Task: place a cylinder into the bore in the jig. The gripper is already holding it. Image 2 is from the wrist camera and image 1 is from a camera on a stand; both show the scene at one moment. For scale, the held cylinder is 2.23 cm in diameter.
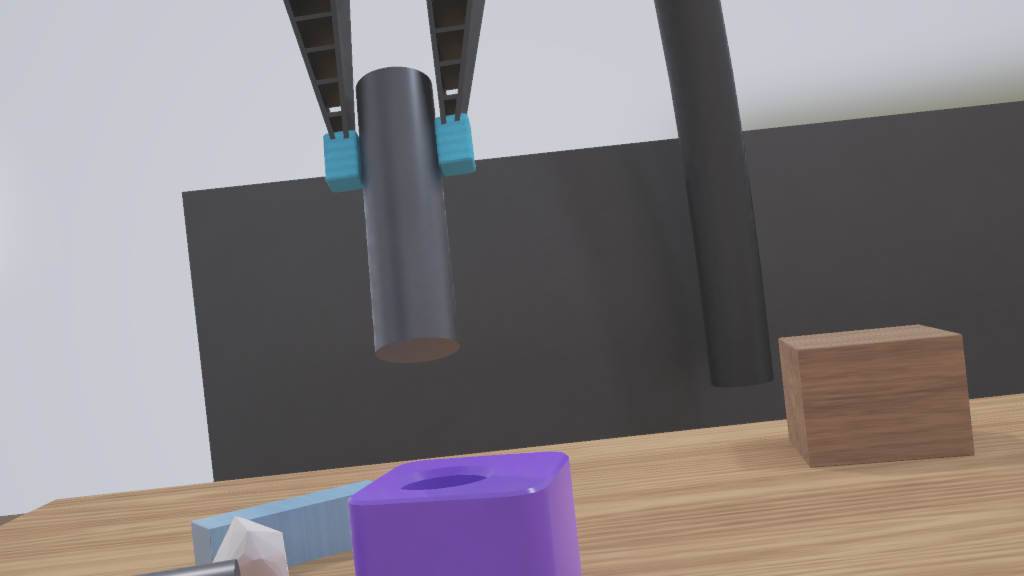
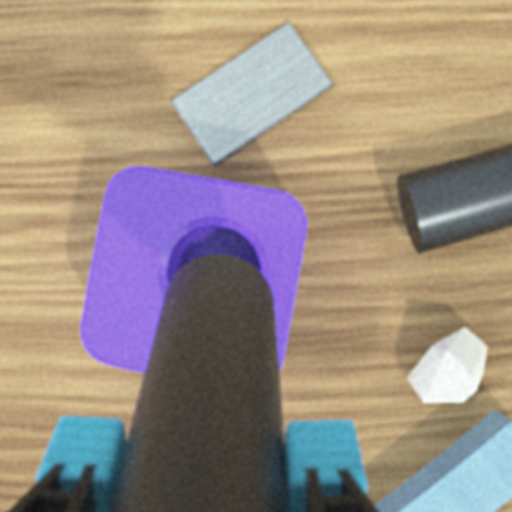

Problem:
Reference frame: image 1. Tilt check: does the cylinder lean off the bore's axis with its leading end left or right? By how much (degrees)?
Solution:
Left, 1 degree
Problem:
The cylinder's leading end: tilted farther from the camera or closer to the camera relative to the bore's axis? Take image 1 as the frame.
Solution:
Closer
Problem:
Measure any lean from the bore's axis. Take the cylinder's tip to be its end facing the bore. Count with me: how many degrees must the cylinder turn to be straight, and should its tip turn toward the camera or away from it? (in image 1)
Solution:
20 degrees, away from the camera.
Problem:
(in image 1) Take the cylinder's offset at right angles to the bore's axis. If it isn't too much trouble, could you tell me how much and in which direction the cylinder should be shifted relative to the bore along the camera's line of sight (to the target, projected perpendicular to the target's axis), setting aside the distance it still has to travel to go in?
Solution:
6 mm toward the camera
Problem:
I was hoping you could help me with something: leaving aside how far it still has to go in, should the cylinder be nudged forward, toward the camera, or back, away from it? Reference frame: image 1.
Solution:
forward
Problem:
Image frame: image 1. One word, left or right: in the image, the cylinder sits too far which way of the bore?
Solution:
left
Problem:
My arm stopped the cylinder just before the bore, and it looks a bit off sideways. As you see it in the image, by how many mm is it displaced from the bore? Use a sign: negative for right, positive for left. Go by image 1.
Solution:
+3 mm
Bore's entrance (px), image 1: [443, 477]
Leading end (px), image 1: [417, 350]
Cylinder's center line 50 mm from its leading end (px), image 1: [402, 180]
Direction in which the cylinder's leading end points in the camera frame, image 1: [0.12, 0.93, -0.34]
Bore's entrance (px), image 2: [213, 272]
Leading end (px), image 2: [219, 306]
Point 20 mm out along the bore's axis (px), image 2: [206, 275]
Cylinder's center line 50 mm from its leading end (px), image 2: [206, 448]
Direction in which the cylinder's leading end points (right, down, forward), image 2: [0.01, -0.18, 0.98]
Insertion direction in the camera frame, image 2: [0.04, 0.17, 0.98]
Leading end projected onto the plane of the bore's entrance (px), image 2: [228, 296]
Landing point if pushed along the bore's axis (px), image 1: [431, 474]
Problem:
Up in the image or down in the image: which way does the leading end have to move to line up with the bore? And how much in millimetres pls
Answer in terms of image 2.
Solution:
Up, 6 mm
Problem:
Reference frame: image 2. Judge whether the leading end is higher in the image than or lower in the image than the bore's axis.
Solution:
Lower
